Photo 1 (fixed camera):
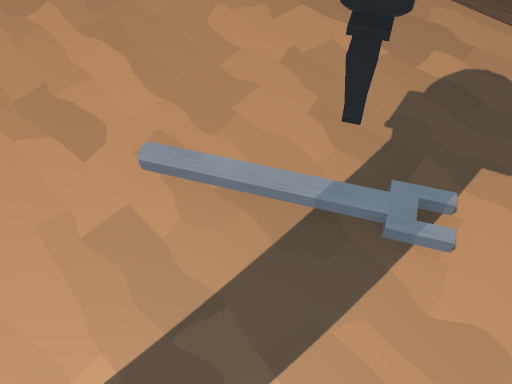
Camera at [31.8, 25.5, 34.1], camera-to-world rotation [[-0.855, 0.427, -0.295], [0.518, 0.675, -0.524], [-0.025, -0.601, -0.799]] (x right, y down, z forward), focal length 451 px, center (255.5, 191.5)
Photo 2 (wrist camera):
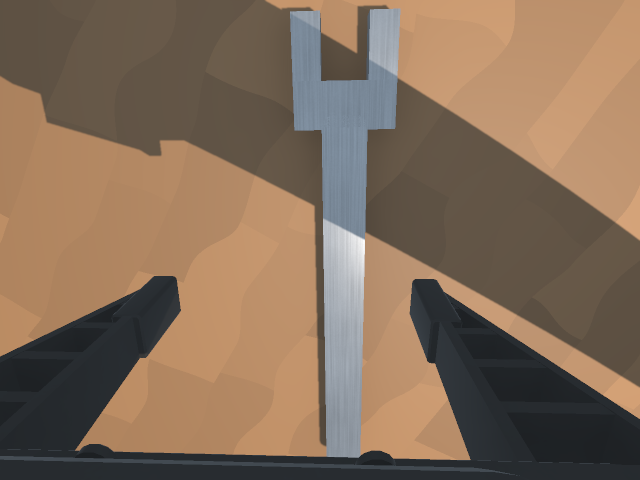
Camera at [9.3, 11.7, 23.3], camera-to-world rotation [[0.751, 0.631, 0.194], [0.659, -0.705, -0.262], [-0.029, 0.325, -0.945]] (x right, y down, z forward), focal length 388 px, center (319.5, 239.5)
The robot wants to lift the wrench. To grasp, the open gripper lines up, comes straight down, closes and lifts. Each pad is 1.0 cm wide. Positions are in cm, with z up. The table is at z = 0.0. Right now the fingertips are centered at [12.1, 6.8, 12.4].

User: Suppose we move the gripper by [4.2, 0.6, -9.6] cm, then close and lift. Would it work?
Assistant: No.

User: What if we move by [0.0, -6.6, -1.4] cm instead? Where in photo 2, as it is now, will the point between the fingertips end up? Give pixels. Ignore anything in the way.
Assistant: [190, 390]

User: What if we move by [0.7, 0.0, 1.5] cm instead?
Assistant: [307, 334]

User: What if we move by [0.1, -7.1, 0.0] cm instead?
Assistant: [170, 428]

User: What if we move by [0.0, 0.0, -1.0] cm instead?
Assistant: [296, 282]
